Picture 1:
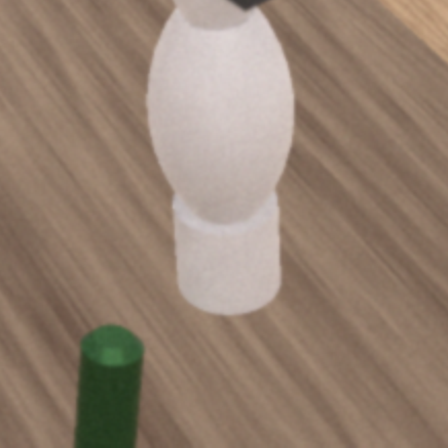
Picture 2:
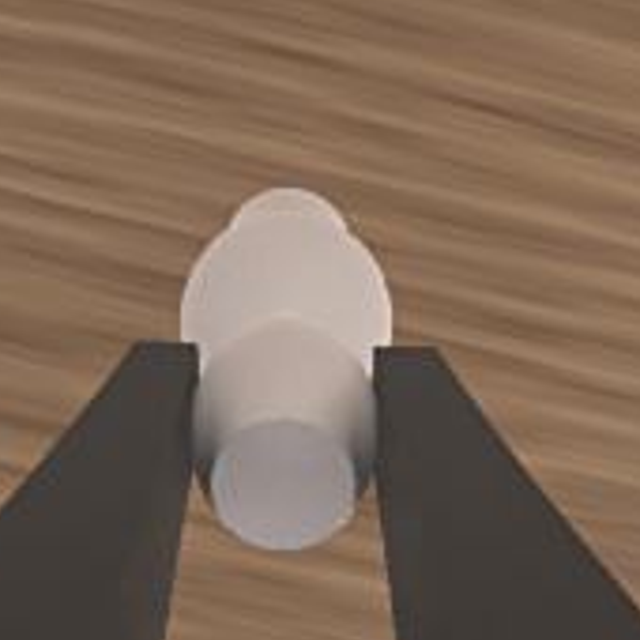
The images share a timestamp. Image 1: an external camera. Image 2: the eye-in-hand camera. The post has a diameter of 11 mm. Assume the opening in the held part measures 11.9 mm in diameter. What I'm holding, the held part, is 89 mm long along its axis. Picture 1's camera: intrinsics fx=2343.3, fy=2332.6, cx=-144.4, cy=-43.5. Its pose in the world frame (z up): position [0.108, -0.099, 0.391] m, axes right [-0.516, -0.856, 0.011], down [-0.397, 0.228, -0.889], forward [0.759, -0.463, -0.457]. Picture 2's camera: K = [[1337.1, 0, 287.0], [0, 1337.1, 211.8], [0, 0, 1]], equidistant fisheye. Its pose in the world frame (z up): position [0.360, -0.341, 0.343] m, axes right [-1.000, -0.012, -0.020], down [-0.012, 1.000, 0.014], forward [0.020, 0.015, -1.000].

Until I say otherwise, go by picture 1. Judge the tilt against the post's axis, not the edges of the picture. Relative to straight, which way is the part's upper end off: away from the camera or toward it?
Its upper end is off toward the camera.
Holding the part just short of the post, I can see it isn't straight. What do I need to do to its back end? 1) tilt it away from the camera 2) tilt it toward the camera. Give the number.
1
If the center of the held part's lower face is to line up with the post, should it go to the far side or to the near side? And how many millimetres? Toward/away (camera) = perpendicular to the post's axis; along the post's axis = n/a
near side, 17.8 mm
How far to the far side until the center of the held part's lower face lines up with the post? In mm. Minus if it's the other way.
-17.8
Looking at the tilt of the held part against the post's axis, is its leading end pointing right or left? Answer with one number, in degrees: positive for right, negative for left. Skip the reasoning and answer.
6.6
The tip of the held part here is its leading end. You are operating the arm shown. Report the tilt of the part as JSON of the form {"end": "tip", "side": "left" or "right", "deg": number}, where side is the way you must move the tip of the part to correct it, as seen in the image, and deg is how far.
{"end": "tip", "side": "left", "deg": 6.6}
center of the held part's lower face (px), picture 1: (229, 281)
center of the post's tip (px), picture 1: (113, 336)
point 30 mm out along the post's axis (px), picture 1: (124, 188)
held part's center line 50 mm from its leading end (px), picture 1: (217, 52)
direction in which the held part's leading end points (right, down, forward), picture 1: [0.12, 0.83, 0.54]
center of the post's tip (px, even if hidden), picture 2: (292, 426)
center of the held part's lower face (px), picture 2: (287, 248)
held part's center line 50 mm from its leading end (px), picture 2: (285, 347)
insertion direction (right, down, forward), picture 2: [0.02, -0.01, 1.00]
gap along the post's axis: 1.6 mm
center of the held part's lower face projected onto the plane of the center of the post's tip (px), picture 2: (287, 248)
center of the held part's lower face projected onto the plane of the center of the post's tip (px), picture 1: (228, 288)
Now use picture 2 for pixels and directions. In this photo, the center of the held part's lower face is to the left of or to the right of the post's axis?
left
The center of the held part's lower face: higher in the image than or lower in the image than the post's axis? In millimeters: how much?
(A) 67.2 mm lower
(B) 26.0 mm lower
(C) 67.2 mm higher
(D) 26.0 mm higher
D
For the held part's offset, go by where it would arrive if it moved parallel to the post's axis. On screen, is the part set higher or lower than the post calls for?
higher
